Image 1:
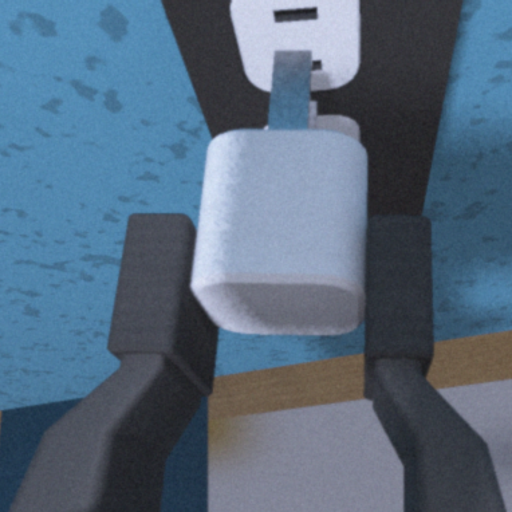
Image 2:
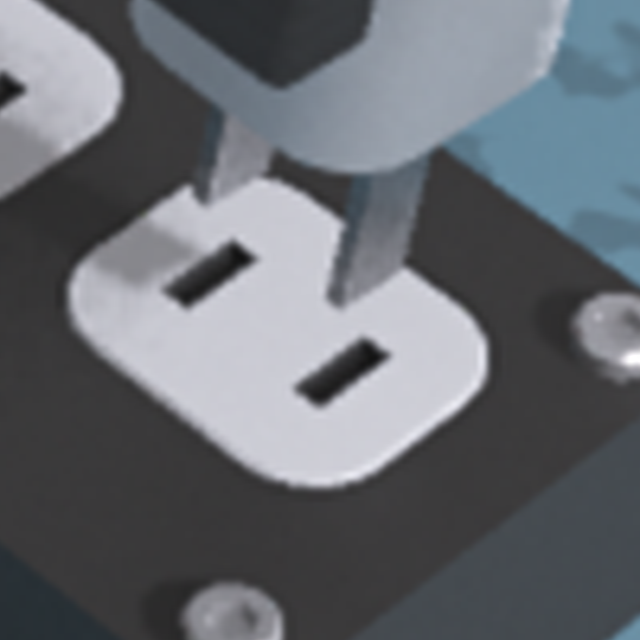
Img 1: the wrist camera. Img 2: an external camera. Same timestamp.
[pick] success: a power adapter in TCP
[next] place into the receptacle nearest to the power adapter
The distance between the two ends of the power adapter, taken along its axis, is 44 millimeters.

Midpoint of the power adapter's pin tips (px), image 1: (297, 78)
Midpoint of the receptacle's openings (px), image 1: (299, 42)
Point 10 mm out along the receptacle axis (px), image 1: (301, 87)
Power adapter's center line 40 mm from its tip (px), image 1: (283, 284)
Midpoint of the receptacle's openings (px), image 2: (275, 322)
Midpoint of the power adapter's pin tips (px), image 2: (294, 239)
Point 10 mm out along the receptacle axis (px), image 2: (286, 225)
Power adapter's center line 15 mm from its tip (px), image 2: (331, 81)
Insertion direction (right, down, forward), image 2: [0.00, 0.74, 0.67]
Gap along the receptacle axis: 8.2 mm
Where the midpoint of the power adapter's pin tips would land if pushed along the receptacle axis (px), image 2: (284, 319)
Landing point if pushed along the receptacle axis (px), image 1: (294, 41)

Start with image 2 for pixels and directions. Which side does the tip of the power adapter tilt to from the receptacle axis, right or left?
Left

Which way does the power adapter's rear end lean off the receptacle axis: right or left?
Right

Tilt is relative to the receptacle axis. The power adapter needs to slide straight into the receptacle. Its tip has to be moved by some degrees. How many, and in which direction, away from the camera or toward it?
3 degrees, away from the camera.

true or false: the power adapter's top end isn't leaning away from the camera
false

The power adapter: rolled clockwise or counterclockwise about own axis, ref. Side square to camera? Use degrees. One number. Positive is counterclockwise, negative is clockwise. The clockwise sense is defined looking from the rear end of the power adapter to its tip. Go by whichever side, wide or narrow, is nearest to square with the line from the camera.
-34

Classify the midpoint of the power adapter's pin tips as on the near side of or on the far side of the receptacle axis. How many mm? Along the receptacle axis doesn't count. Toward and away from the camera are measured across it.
Far side, 0.4 mm

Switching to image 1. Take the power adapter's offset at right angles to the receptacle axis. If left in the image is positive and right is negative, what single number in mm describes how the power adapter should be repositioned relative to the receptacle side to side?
-0.7 mm

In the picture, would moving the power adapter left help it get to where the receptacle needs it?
No
